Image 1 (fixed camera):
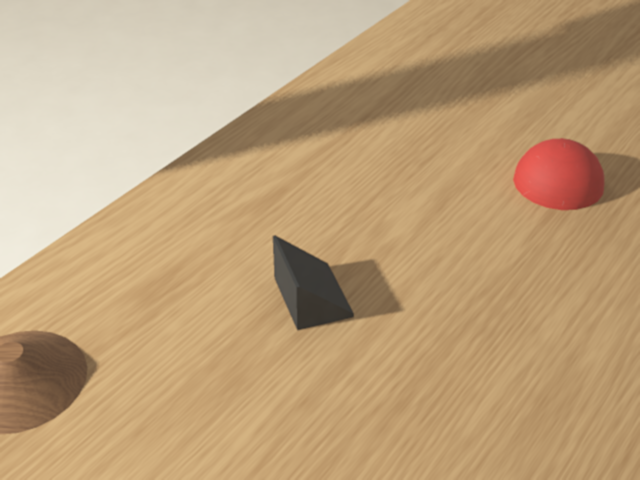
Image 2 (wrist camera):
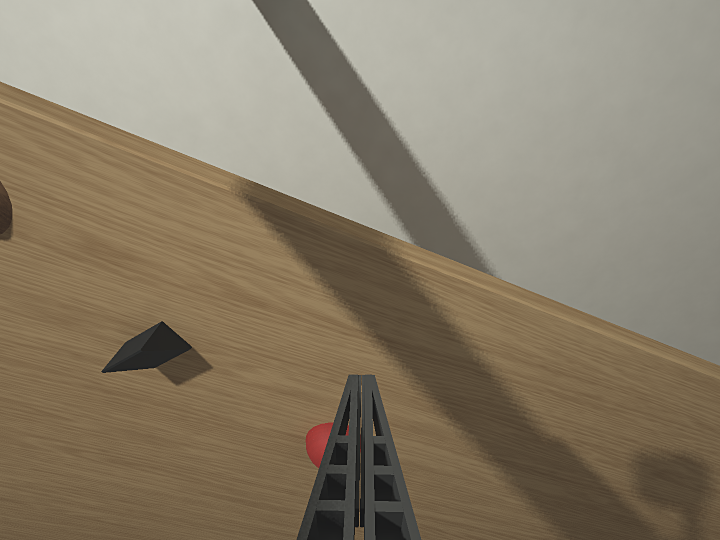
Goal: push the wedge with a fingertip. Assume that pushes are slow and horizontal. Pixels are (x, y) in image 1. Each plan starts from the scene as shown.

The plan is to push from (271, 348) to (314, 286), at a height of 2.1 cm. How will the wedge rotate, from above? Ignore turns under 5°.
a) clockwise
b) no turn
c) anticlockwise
c

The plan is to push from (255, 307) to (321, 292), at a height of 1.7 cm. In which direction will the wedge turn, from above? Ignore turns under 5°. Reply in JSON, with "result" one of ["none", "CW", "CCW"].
{"result": "CCW"}

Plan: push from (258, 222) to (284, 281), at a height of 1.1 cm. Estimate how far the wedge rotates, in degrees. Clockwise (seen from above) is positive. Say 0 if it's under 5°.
-24

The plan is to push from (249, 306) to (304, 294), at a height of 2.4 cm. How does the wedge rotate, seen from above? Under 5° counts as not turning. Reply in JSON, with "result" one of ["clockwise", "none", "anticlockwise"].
{"result": "anticlockwise"}
